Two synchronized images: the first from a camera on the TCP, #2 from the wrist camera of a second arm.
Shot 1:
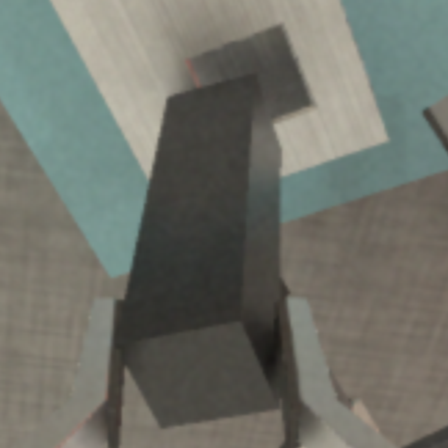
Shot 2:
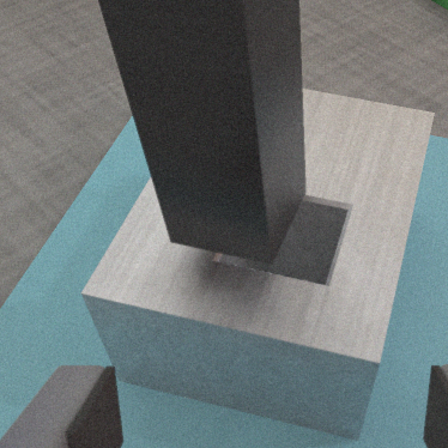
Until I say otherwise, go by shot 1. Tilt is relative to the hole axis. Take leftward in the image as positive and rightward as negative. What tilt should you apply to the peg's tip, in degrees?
4°

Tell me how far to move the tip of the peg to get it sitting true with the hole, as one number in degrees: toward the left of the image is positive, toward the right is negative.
4°

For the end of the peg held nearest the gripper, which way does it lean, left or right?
left

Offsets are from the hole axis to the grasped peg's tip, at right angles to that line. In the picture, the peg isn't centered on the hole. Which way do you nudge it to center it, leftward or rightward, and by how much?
Rightward, 7.6 mm

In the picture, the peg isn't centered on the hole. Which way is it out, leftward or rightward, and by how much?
Leftward, 7.6 mm

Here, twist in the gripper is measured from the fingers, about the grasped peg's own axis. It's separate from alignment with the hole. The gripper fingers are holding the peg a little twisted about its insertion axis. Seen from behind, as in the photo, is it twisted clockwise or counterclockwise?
Counterclockwise

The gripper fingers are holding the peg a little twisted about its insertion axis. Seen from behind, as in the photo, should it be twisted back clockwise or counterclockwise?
Clockwise

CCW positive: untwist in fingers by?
-20°

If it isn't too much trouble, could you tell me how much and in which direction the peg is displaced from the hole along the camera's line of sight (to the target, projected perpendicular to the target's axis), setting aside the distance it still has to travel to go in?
7.3 mm away from the camera

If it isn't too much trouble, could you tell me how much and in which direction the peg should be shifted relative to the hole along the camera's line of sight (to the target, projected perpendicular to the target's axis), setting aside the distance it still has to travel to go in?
7.3 mm toward the camera

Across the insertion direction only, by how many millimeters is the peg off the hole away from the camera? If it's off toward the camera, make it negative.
+7.3 mm

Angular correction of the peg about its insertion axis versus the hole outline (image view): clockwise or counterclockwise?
counterclockwise
